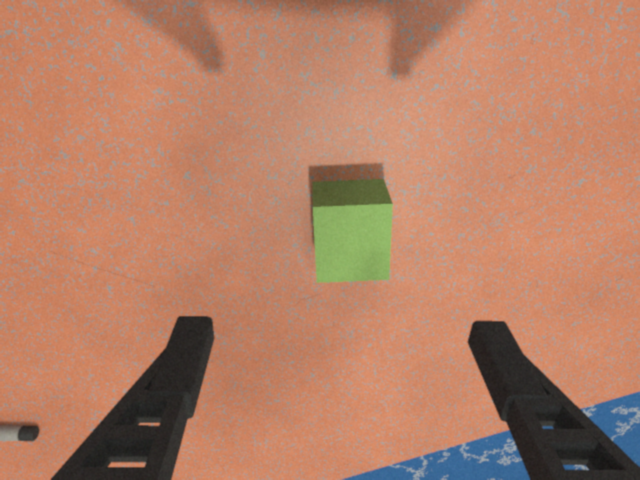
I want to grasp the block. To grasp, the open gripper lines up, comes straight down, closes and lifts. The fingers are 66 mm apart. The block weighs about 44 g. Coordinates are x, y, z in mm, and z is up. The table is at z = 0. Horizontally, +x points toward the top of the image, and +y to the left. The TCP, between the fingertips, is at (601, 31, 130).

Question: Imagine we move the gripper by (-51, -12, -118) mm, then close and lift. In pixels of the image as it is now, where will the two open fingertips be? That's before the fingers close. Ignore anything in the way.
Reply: (288, 253) and (409, 256)

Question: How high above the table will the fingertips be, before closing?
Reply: 13 mm

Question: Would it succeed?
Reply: Yes

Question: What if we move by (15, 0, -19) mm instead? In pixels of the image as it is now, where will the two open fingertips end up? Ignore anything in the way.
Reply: (220, 239) and (457, 244)

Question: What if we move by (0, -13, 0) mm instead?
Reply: (264, 327) and (518, 331)
